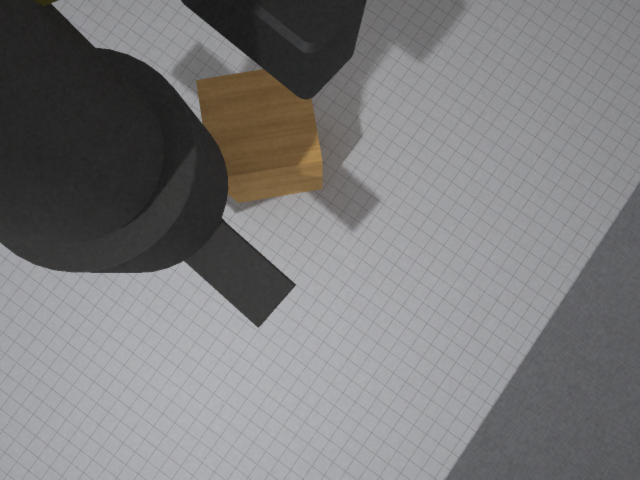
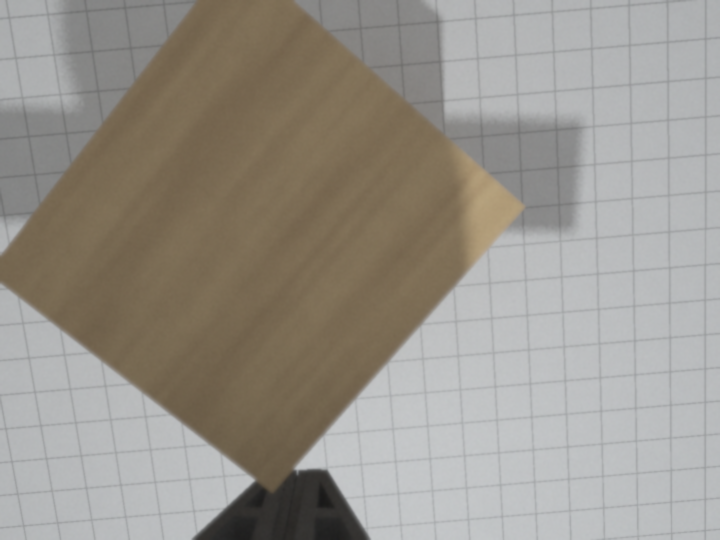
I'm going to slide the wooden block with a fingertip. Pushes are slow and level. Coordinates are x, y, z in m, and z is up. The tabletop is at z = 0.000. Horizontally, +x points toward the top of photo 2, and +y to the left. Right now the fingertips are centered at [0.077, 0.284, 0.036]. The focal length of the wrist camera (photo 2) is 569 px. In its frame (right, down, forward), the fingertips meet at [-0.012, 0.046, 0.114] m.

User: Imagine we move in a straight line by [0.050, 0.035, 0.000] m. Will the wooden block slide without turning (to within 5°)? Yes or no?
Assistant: No

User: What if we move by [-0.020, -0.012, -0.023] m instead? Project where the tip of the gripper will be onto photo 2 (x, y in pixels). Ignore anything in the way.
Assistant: [356, 522]

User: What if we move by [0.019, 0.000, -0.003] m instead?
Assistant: [297, 402]

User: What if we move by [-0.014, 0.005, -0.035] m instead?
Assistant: [293, 474]
